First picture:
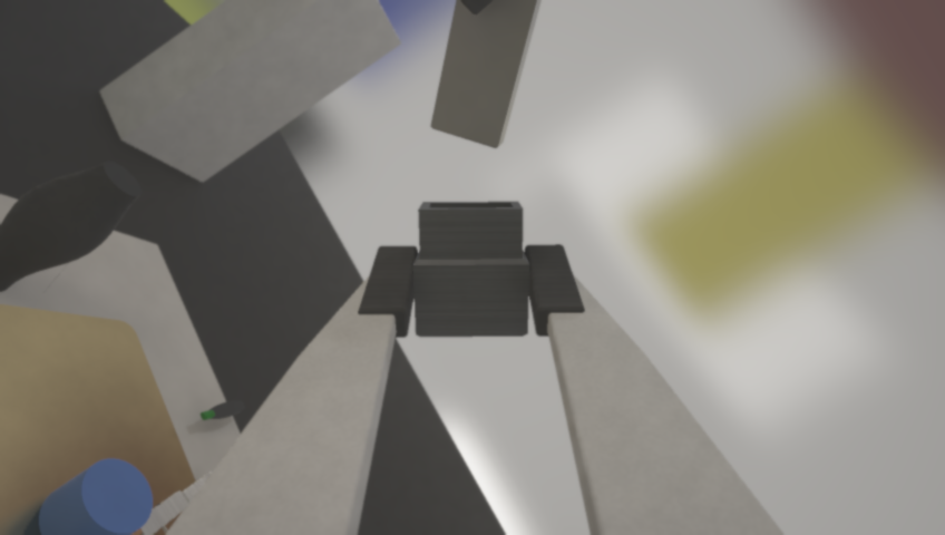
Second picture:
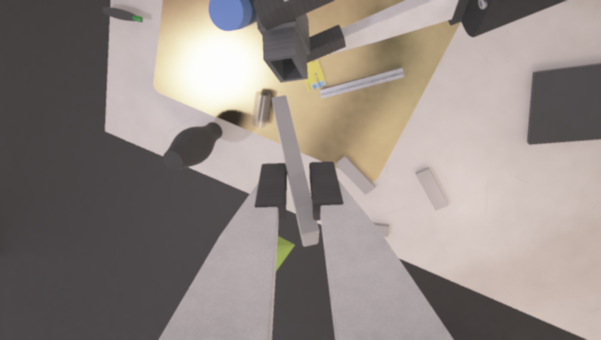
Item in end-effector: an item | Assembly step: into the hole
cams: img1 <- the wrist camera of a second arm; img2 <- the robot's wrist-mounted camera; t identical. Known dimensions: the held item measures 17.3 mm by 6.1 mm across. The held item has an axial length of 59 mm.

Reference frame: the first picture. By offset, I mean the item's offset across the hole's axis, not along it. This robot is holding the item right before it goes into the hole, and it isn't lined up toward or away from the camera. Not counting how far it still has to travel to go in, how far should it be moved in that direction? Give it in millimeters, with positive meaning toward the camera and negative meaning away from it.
+4 mm

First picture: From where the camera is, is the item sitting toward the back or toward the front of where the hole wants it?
back

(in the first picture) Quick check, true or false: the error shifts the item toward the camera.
False

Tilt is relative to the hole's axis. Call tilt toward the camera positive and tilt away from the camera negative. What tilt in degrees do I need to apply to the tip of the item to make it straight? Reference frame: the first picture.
+13°

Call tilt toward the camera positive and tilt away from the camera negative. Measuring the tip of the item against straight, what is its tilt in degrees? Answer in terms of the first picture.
-13°

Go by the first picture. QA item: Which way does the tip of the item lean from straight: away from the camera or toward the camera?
The tip leans 13° away from the camera.

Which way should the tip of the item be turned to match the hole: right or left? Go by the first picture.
Right

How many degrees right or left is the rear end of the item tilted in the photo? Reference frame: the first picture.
14° right.

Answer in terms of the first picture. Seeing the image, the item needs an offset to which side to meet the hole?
The right
